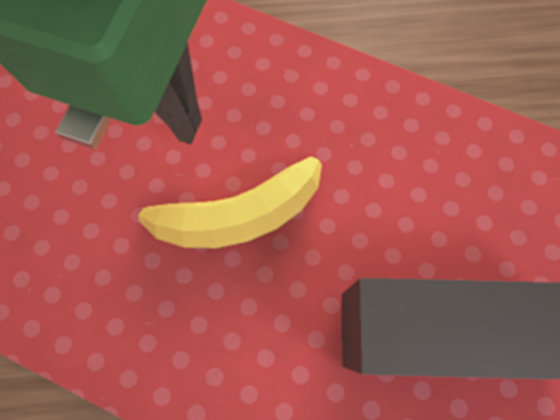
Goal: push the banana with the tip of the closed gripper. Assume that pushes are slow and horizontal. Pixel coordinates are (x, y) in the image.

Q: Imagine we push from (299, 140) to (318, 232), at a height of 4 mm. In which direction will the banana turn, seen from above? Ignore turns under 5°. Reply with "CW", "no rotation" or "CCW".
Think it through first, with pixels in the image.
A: In the image, it goes mostly down.
The center of mass is at (237, 211). Projected to the push's height, it's at (239, 215).
The push's line passes right of the center of mass.
Pushing down, right of the center of mass, turns it clockwise.
Answer: CW
